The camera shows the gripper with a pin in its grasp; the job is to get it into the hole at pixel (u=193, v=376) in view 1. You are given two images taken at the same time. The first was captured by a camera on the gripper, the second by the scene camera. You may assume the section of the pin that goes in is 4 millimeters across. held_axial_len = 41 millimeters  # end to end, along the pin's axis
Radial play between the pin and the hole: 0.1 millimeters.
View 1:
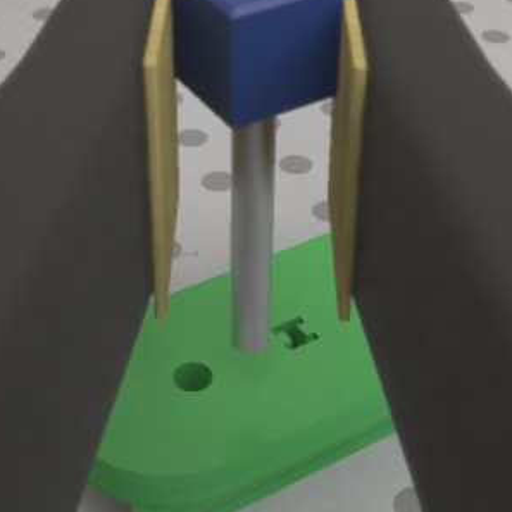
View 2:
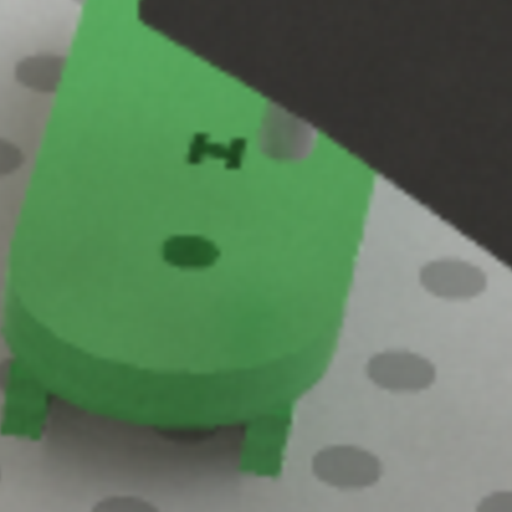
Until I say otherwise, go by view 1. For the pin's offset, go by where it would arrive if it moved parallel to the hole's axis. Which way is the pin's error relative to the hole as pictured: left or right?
Right
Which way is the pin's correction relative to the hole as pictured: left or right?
Left
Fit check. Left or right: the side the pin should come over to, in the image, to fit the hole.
Left
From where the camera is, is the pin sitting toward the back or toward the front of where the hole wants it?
front
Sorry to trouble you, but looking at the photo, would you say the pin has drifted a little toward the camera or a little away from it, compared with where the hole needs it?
toward
